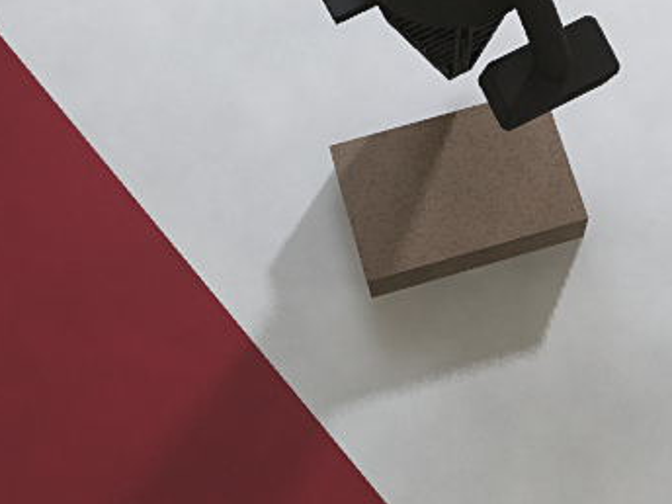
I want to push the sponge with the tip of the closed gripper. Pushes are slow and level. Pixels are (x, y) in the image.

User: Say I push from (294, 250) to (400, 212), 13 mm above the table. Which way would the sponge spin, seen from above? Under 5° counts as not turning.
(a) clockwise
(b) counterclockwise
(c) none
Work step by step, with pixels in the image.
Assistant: In the image, it goes mostly right.
The center of mass is at (457, 191).
The push's line passes through the center of mass.
Pushing right, through the center of mass, slides it with almost no turn.
Answer: c
